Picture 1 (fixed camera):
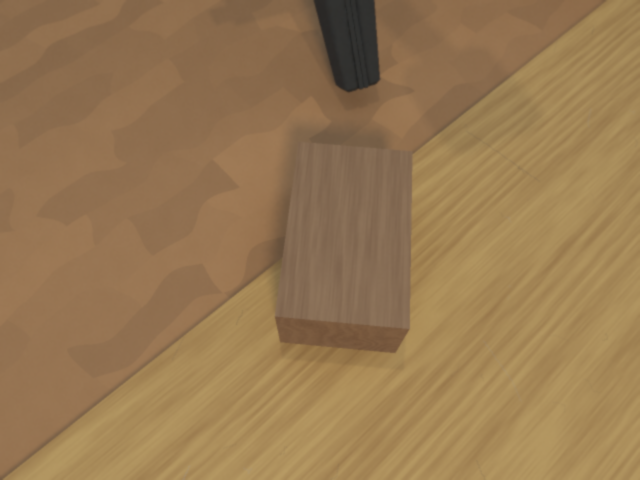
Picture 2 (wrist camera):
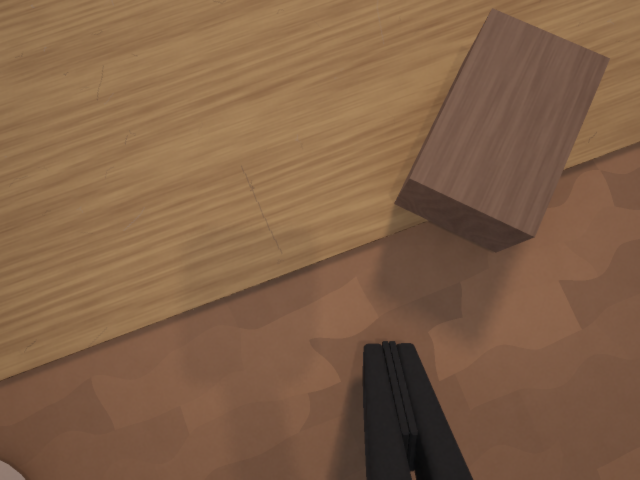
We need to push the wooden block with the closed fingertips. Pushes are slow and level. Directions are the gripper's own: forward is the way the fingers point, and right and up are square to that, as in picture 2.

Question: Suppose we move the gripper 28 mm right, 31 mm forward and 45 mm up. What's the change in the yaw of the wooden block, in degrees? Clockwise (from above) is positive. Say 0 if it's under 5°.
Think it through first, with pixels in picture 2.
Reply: The push goes from [387, 357] to [461, 196].
In picture 2, it goes mostly up.
The center of mass is at [494, 136]. Projected to the push's height, it's at [484, 147].
The push's line passes through the center of mass.
Pushing up, through the center of mass, slides it with almost no turn.
Answer: 0

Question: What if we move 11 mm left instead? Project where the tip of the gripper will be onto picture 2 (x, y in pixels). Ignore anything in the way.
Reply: [353, 358]
